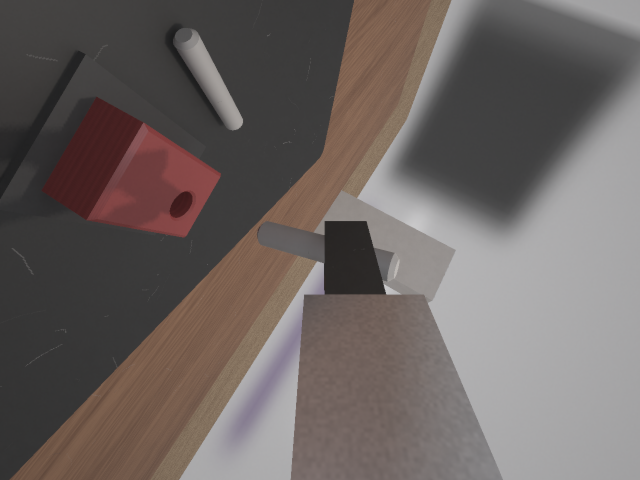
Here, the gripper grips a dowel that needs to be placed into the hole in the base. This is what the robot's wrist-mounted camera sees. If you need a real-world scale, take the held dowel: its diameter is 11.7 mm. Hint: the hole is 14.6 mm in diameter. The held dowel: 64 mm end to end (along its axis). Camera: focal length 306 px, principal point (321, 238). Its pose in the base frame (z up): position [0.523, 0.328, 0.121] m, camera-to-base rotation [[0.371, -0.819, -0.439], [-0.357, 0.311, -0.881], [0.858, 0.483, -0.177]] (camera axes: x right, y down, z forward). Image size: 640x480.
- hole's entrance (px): (183, 205)
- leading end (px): (261, 232)
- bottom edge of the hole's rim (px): (175, 218)
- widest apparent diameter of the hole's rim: 30 px
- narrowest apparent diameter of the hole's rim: 18 px
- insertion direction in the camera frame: [-0.86, -0.48, 0.18]
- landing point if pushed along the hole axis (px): (191, 191)
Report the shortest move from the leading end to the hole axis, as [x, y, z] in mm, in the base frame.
[-7.4, 3.5, 0.0]
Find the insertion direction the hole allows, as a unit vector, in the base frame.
[0.00, 0.00, -1.00]
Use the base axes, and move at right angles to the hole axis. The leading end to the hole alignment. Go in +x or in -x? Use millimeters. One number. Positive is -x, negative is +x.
+7
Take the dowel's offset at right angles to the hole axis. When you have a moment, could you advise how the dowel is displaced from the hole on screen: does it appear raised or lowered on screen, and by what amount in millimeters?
Raised, 8 mm
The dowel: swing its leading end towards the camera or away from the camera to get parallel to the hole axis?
towards
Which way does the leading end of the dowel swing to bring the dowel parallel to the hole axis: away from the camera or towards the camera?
towards
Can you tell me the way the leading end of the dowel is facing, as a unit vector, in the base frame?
[-0.31, -0.09, -0.95]
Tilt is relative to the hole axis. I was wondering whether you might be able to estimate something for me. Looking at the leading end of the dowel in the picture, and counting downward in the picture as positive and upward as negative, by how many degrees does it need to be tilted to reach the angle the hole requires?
-12°
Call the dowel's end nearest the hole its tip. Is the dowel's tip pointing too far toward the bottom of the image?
Yes
